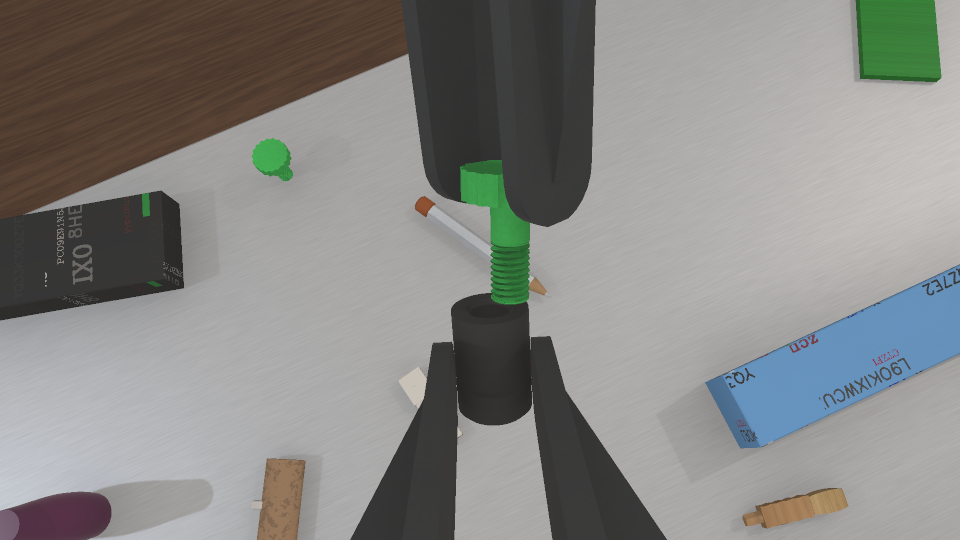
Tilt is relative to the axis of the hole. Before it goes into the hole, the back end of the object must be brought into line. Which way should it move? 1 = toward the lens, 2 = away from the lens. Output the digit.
1
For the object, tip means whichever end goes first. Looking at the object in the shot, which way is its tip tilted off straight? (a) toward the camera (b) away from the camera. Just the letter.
a
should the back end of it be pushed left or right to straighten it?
left
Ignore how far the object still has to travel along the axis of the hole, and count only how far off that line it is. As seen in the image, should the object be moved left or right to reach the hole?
Left
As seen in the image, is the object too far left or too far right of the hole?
Too far right
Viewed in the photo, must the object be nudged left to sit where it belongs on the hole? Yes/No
Yes
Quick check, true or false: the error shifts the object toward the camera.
True
